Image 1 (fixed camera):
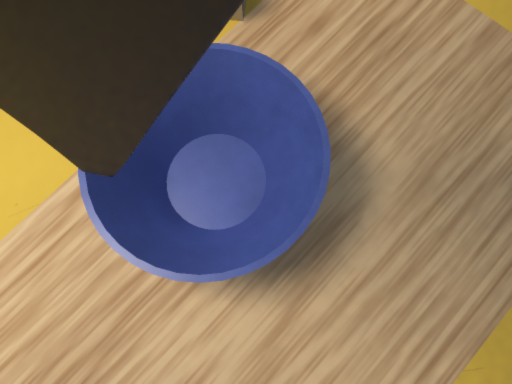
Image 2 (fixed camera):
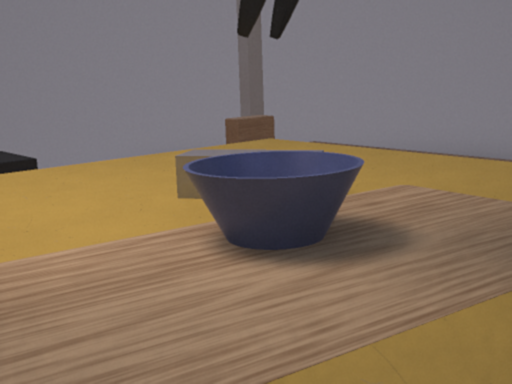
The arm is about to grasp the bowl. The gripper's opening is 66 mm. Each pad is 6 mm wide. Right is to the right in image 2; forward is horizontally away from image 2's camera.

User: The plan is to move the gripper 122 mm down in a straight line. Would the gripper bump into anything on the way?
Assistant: Yes
